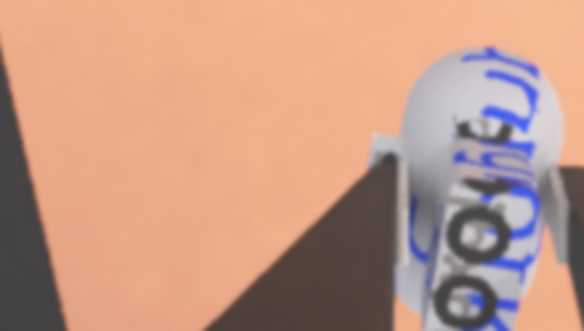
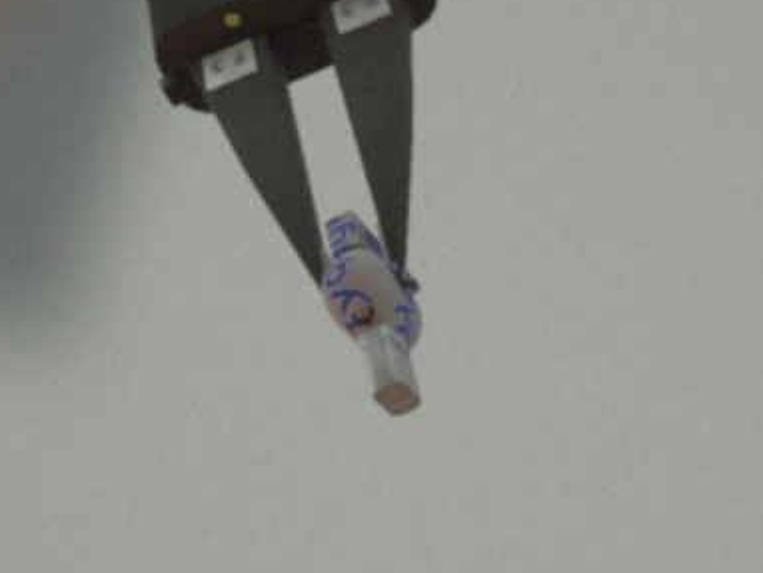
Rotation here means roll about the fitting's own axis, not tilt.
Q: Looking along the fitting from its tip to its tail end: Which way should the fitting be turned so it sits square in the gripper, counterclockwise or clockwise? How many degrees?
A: 10 deg clockwise
